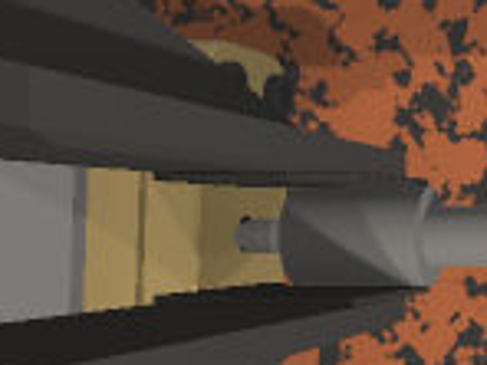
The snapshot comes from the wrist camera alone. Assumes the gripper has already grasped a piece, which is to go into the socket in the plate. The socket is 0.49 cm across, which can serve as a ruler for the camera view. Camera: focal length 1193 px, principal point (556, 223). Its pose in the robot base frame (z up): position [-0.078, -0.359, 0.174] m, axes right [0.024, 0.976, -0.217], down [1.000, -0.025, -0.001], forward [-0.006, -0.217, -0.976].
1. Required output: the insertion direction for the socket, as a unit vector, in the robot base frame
[-0.06, -1.00, 0.00]
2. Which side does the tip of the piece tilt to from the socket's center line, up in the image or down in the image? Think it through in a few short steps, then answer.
Tip at (236, 235)
30 mm back along its center line: (472, 236)
If it were straight, that would be at (470, 246)
The difference has a component of 9.9 px up in the image
At about 8.45 px/mm, that's 9.9 / 8.45 = 1.2 mm
Its tail end leans asin(1.2 / 30) = 2° that way, so its tip points down in the image
Final answer: down
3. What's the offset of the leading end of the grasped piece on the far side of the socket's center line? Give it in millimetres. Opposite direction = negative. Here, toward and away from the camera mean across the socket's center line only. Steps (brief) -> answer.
Tip at (236, 235), socket at (245, 233)
Gap along the axis ≈ 3.2 mm
Pushed straight in, it lands at (212, 234)
Its miss has a component of 32.6 px toward the camera
Scale that way ≈ 3.8 px/mm
Offset = 32.6 / 3.8 = 8.6 mm
Final answer: -8.6
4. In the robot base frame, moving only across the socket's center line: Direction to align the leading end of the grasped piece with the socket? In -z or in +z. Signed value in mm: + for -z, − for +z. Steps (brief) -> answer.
Move down in the image ≈ -0.3 mm, along [1.00, -0.06, 0.03]
Move away from the camera ≈ 8.6 mm, along [0.03, 0.00, -1.00]
z: -0.3 × 0.03 + 8.6 × -1.0 = -8.6 mm
Final answer: 8.6
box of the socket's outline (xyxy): [236, 215, 254, 252]
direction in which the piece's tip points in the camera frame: [-0.98, 0.00, 0.19]
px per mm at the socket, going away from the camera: 3.6
